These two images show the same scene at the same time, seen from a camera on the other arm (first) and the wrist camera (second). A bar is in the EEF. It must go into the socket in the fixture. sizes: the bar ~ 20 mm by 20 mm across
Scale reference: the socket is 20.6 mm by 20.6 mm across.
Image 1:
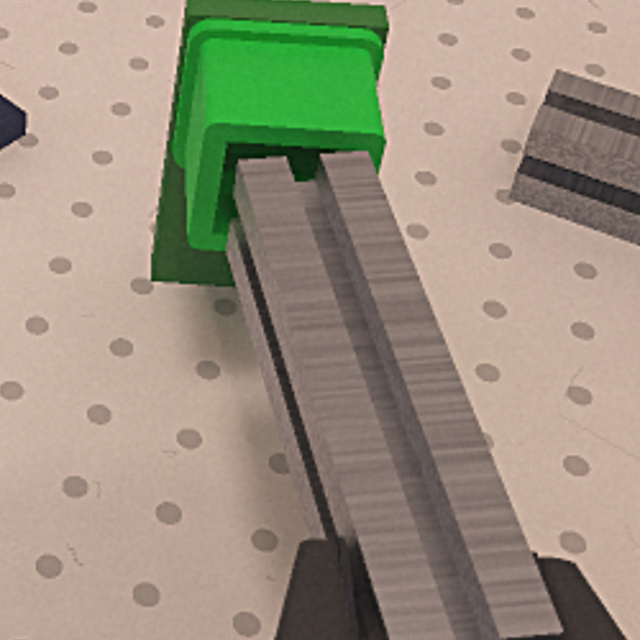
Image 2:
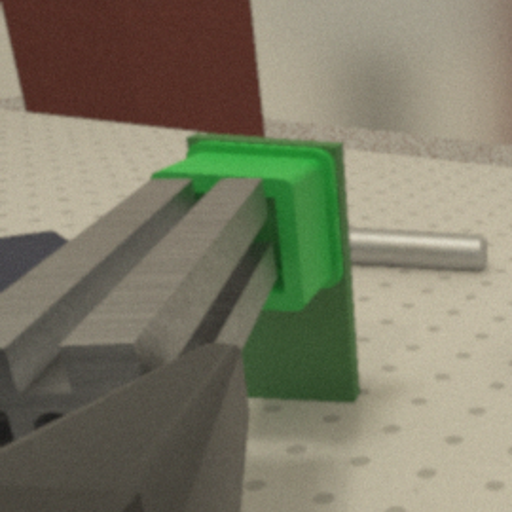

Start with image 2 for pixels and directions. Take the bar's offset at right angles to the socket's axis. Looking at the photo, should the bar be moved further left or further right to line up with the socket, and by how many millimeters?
Further left, 0.9 mm
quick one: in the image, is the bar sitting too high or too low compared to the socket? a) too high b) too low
a
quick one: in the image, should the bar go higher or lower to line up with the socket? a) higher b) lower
b
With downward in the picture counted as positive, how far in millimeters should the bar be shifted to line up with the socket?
+4.7 mm
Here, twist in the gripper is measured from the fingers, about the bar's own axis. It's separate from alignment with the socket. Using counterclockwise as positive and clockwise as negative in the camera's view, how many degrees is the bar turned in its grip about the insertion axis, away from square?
+2°
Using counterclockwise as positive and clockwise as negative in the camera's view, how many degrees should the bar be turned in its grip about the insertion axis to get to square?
-2°
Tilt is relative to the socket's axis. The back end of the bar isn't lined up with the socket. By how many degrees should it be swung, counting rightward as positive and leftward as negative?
-10°
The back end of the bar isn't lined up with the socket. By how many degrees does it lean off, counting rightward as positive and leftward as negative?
+10°
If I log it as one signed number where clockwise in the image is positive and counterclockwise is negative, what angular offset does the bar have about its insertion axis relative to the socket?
-2°
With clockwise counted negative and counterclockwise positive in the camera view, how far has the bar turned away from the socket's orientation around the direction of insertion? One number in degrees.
+2°
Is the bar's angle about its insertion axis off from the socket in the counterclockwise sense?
Yes.
